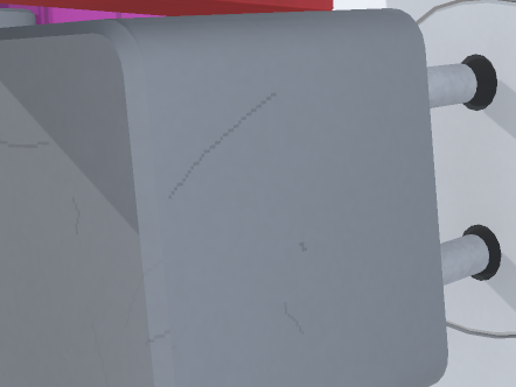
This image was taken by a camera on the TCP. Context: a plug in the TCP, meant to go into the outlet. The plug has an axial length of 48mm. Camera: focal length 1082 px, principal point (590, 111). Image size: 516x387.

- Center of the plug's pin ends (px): (470, 168)
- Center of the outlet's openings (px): (477, 167)
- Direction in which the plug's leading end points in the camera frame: [0.54, -0.11, 0.84]
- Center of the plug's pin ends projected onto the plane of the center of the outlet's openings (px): (476, 167)

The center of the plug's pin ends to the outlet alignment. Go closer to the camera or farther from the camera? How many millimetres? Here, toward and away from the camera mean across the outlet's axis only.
Closer, 0.2 mm

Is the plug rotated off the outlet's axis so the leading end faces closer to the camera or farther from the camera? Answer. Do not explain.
Farther

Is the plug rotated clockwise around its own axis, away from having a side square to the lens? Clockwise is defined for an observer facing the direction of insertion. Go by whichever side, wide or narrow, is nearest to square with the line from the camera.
Yes

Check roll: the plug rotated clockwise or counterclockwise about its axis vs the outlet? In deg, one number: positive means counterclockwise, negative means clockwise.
0

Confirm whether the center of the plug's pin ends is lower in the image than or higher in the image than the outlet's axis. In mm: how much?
0.0 mm

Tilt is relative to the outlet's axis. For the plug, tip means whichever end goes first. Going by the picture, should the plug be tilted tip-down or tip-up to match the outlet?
tip-down

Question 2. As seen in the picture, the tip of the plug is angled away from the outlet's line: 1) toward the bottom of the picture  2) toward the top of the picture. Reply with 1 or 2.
2
